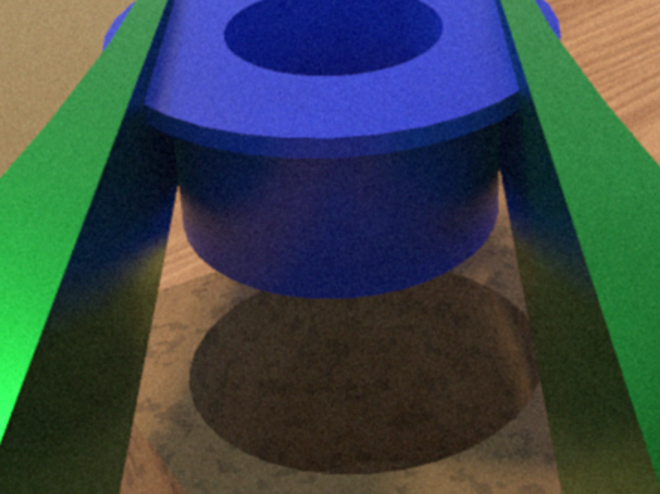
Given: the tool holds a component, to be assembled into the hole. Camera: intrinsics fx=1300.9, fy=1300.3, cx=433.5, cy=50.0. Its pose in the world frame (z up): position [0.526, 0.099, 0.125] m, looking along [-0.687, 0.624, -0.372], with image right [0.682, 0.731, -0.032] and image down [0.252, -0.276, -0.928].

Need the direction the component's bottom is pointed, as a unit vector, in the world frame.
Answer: [-0.06, 0.02, -1.00]
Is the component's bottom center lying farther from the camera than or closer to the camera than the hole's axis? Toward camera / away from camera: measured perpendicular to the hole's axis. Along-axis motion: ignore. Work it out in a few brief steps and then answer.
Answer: Bottom at (341, 204), hole at (366, 356)
Gap along the axis ≈ 7.2 mm
Pushed straight in, it lands at (345, 262)
Its miss has a component of 95.0 px farther from the camera
Scale that way ≈ 5.3 px/mm
Offset = 95.0 / 5.3 = 17.9 mm
=> farther
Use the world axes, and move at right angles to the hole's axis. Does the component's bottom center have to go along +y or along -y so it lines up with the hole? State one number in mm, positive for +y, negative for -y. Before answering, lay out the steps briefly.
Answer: Move right ≈ 1.5 mm, along [0.61, 0.79, 0.00]
Move farther from the camera ≈ -17.9 mm, along [-0.79, 0.61, 0.00]
y: 1.5 × 0.79 + -17.9 × 0.61 = -9.7 mm
=> -9.7
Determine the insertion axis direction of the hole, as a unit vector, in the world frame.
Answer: [0.00, 0.00, -1.00]
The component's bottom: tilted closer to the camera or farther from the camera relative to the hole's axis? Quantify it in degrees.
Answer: 4° farther
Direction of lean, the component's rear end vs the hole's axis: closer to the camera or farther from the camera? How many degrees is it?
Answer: 4° closer
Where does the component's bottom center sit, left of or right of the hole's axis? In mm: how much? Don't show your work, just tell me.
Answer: 1.5 mm left
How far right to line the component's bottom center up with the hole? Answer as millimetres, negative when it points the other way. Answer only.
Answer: 1.5
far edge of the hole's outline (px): (360, 265)
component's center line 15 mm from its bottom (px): (336, 81)
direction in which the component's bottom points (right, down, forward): [0.01, 0.90, 0.43]
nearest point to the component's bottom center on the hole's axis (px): (362, 293)
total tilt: 4°
